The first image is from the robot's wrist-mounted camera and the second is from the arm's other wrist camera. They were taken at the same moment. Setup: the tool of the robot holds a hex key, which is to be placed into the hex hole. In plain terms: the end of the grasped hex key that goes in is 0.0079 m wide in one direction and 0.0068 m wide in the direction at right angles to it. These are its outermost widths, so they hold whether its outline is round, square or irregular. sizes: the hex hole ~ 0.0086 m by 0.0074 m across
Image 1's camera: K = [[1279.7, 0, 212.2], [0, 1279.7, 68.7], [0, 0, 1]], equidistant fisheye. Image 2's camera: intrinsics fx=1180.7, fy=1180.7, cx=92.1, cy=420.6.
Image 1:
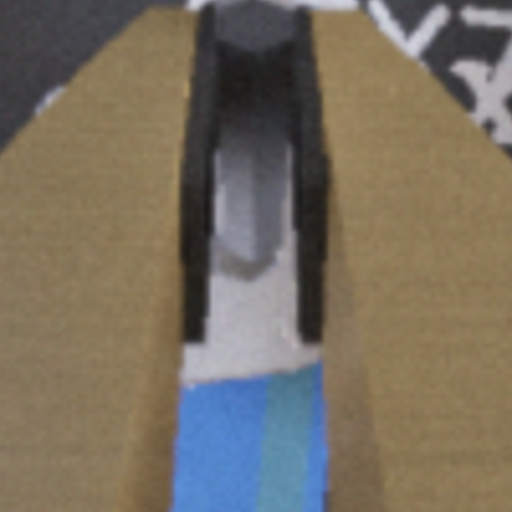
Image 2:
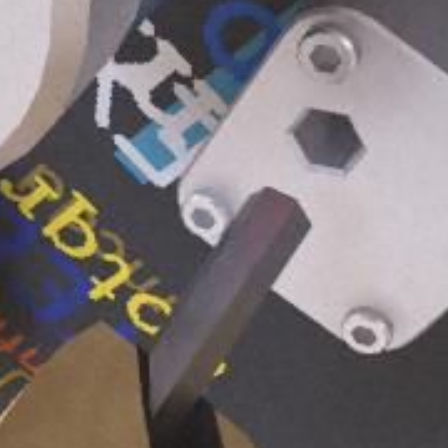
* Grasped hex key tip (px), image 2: (283, 207)
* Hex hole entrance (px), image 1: (245, 248)
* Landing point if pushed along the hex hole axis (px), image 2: (322, 143)
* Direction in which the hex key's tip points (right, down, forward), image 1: [0.02, 0.58, 0.81]
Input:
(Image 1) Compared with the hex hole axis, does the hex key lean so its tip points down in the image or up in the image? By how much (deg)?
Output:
Down, 21°
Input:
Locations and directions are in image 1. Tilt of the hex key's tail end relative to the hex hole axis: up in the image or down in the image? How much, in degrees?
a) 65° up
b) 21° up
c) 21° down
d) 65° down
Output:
b
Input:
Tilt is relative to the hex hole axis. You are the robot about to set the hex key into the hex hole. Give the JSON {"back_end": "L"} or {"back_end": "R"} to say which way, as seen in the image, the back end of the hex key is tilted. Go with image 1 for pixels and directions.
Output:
{"back_end": "L"}
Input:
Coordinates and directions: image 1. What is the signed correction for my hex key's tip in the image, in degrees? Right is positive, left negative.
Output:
-3°
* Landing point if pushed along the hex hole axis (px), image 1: (246, 246)
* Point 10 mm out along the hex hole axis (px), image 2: (293, 193)
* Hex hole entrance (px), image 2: (325, 143)
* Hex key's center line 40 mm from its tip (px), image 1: (254, 22)
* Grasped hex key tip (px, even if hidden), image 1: (253, 233)
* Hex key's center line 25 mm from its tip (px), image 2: (160, 388)
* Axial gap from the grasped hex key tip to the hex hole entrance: 12.6 mm
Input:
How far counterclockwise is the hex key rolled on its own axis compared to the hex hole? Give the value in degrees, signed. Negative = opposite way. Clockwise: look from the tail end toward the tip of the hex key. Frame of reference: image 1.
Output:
-10
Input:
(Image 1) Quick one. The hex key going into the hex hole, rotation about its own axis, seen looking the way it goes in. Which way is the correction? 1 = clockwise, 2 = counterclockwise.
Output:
2
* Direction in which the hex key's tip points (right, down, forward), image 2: [0.55, -0.80, 0.23]
